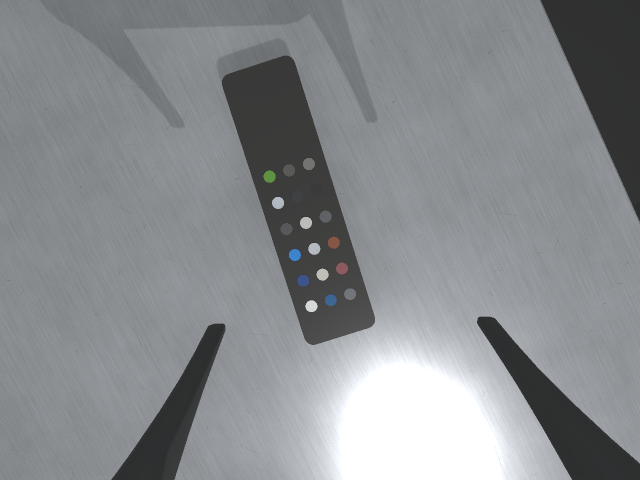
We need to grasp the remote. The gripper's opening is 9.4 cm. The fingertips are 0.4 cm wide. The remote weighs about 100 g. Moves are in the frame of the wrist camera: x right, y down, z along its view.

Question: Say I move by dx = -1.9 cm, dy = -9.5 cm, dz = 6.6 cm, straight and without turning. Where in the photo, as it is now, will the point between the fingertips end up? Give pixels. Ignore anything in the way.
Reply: [305, 118]

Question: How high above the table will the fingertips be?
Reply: 4.2 cm

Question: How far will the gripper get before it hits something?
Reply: All the way
